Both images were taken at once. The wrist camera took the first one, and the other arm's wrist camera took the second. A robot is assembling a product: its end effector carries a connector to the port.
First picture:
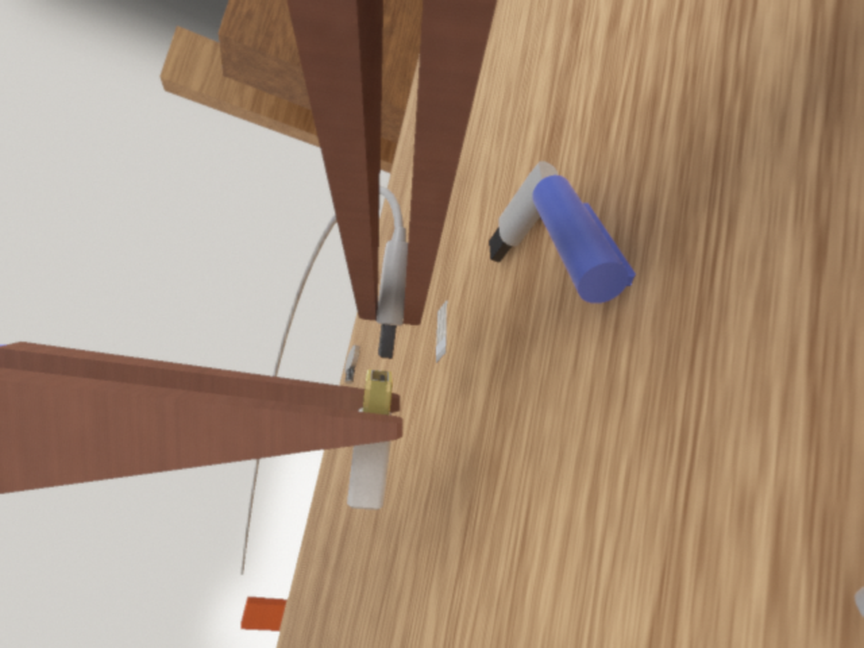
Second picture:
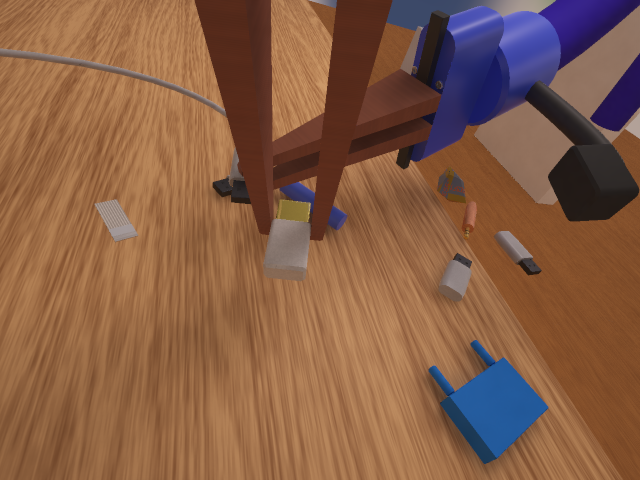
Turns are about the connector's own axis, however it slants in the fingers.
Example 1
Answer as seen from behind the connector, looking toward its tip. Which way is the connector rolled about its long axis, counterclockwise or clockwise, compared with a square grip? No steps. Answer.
Counterclockwise
